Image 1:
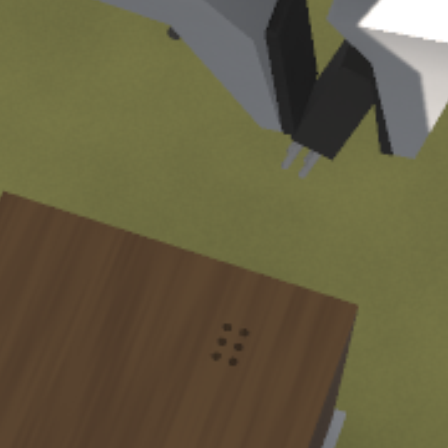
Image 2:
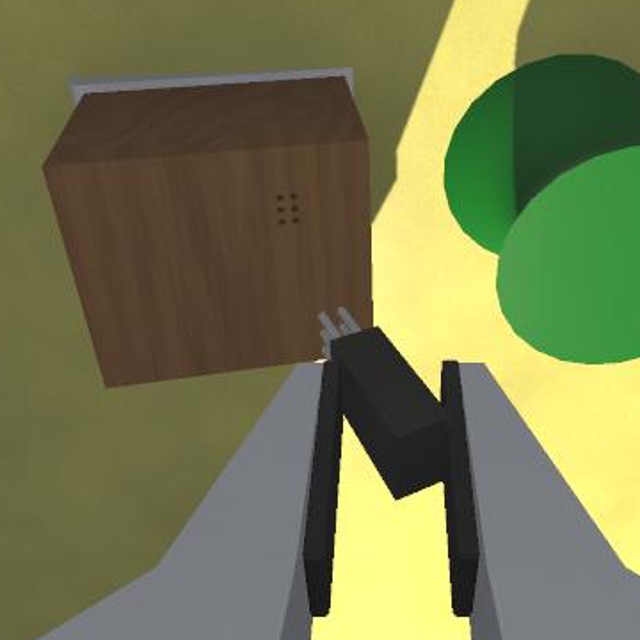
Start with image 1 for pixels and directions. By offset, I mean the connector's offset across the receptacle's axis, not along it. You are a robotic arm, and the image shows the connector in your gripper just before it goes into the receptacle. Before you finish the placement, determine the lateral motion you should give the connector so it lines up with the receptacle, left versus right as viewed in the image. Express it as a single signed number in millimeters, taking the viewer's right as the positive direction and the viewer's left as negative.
-4.9 mm

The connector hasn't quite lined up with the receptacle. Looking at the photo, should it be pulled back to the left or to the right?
It should be pulled back to the left.

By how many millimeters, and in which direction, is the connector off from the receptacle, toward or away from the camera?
5.3 mm away from the camera

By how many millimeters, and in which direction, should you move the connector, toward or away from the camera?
5.3 mm toward the camera

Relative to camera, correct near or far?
Near

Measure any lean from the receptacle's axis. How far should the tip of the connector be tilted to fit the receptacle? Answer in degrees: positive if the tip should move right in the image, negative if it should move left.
+15.8°
